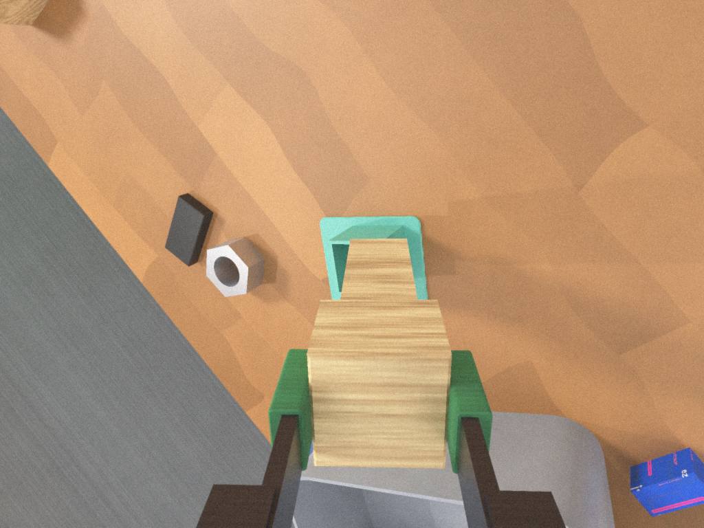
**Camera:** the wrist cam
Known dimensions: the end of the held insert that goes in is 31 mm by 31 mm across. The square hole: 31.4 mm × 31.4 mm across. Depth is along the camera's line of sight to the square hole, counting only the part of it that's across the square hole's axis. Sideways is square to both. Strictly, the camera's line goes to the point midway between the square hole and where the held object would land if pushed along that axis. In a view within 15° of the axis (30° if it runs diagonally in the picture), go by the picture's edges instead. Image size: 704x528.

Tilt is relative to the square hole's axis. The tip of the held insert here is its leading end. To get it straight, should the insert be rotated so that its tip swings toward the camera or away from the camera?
Toward the camera
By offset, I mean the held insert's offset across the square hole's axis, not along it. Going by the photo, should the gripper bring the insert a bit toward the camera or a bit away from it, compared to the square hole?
A bit away from the camera, 17.5 mm.
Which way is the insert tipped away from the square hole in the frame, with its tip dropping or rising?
rising
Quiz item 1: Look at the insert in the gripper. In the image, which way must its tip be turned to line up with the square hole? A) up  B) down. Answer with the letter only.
B
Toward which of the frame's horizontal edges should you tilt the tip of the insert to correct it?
Toward the bottom edge
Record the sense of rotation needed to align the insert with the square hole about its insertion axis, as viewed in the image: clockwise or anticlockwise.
anticlockwise
